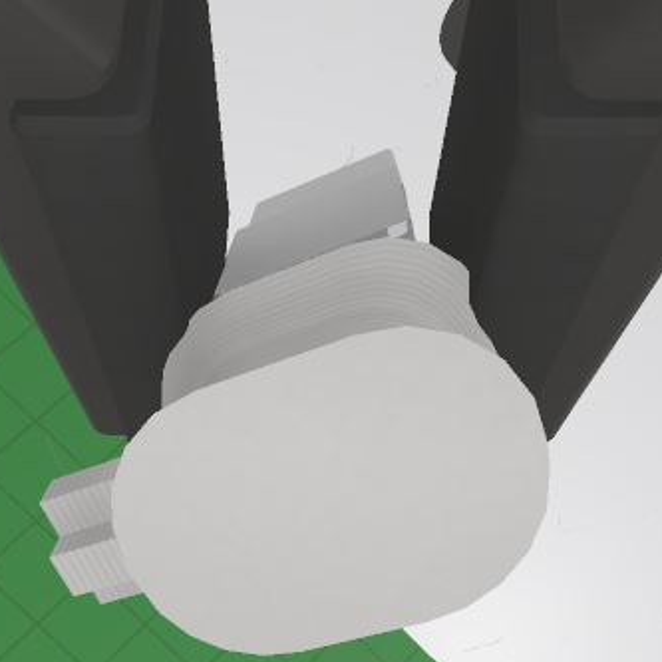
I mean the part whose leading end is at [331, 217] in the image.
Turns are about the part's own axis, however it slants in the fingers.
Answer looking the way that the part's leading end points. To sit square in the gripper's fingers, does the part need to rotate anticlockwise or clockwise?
Clockwise
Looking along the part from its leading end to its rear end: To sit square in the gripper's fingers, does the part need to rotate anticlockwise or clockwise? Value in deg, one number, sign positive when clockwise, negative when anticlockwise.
-19
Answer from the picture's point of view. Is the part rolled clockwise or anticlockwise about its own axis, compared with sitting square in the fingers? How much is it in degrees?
Anticlockwise, 19°
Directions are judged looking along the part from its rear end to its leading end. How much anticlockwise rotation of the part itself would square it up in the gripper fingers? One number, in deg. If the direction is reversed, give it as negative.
-19
